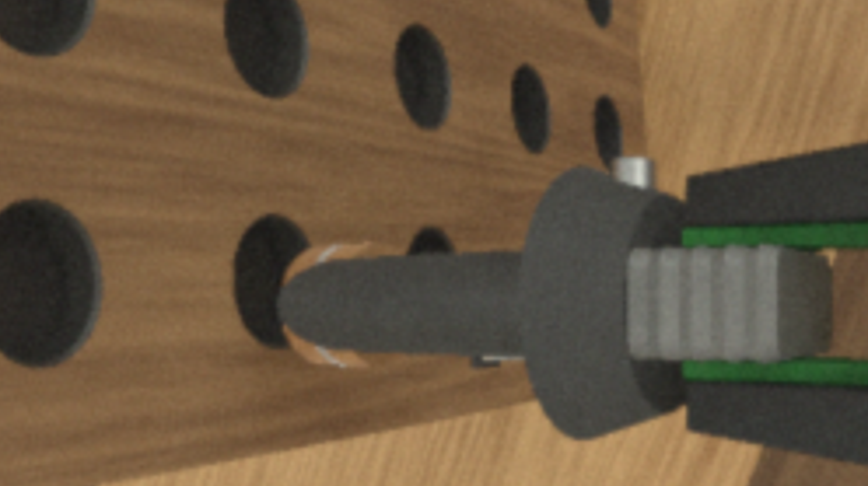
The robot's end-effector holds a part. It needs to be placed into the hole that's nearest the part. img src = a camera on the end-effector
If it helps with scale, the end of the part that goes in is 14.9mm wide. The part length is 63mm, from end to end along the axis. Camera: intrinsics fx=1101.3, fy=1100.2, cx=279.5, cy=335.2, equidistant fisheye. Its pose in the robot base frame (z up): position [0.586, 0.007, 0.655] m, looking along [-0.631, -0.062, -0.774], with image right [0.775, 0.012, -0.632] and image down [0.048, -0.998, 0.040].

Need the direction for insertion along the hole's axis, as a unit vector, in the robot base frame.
[-1.00, -0.06, 0.00]

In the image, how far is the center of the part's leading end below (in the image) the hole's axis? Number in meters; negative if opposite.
0.0033

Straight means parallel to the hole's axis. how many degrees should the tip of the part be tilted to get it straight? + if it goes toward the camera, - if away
+6°

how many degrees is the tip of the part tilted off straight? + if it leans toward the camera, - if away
-6°

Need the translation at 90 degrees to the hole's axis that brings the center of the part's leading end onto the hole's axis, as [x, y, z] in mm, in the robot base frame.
[-0.2, 3.3, -0.7]

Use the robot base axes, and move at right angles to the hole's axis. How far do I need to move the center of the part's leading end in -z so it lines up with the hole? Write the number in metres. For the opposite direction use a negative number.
0.0007

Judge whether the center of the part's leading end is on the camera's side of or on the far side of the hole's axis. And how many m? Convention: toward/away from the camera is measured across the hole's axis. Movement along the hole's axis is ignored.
camera's side, 0.0007 m

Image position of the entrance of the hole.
(277, 281)

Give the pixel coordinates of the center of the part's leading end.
(319, 305)

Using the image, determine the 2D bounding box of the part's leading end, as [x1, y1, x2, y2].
[280, 249, 355, 360]

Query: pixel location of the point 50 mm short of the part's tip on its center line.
(687, 303)

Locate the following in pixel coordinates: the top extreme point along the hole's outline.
(274, 218)

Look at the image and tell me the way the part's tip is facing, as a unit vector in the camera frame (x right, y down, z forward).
[-0.71, -0.01, 0.70]

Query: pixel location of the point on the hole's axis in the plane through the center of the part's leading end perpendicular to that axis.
(321, 278)

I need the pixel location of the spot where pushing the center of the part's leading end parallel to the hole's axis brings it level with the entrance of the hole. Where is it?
(275, 306)

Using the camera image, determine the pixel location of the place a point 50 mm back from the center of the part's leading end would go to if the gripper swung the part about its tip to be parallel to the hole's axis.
(703, 290)

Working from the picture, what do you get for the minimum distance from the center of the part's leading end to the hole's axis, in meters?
0.0034 m
